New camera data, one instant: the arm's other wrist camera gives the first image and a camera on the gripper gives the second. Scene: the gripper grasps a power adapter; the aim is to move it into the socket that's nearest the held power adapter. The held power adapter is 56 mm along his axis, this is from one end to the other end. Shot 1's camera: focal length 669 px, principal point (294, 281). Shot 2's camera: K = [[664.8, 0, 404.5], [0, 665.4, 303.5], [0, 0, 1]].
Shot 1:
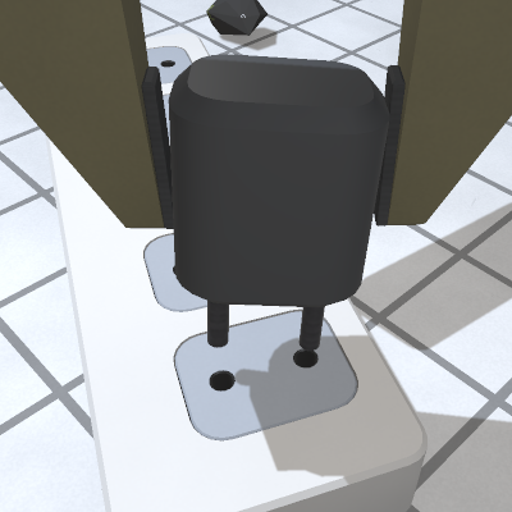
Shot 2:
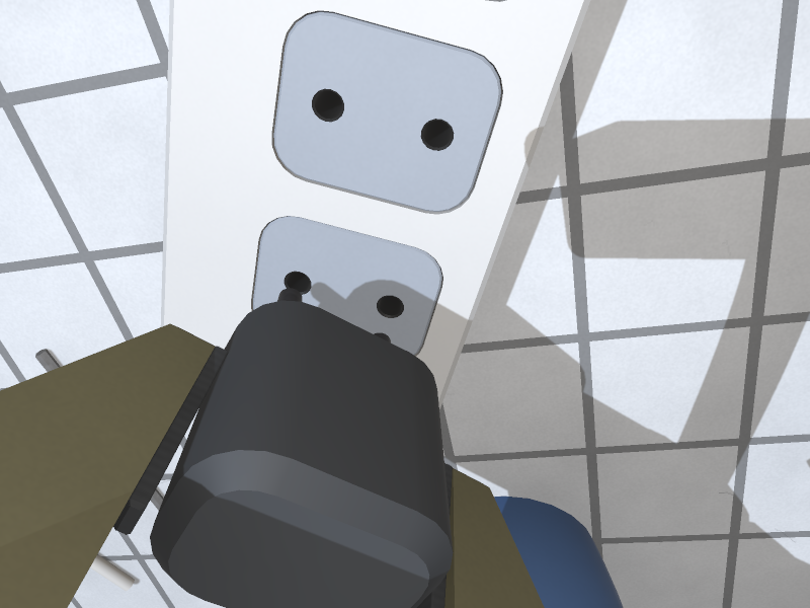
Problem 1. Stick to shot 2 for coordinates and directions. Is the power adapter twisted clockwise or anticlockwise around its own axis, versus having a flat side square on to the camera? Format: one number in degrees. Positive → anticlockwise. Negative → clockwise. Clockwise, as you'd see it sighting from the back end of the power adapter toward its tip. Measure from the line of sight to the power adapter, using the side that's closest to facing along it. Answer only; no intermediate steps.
-21.6
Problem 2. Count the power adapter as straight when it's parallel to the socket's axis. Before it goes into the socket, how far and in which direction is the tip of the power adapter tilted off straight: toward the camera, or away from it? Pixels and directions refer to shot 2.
5.8° away from the camera
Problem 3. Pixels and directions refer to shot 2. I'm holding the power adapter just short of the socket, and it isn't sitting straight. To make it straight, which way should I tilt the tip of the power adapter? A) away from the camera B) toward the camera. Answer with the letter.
B
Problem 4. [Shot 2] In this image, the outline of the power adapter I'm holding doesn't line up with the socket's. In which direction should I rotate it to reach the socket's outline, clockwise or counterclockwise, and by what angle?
Counterclockwise, 17.8°.
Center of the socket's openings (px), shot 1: (264, 369)
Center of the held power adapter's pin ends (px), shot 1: (263, 343)
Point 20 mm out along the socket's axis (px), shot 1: (262, 305)
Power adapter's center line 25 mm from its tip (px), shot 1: (270, 244)
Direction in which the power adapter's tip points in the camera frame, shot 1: [-0.08, 0.79, 0.60]
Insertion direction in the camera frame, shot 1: [-0.01, 0.72, 0.70]
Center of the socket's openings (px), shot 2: (344, 295)
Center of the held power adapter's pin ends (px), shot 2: (336, 319)
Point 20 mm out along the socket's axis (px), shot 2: (323, 357)
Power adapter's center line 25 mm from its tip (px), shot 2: (324, 402)
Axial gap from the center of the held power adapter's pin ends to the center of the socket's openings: 8 mm
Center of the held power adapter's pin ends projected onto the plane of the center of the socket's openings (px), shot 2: (344, 295)
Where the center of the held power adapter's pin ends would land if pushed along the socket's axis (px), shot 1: (264, 369)
